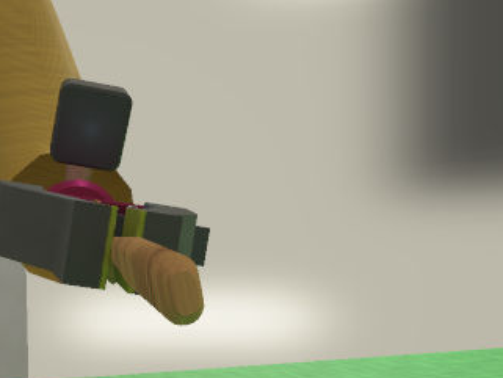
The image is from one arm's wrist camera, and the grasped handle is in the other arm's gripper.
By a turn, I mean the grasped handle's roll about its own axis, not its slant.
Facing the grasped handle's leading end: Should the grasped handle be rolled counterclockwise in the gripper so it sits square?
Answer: No
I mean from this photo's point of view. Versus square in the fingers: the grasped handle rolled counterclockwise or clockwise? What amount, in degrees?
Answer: Counterclockwise, 21°
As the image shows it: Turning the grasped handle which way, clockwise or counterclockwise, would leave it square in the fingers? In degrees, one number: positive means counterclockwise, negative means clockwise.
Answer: -21
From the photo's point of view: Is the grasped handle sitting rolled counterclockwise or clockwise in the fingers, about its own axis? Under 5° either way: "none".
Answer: Counterclockwise
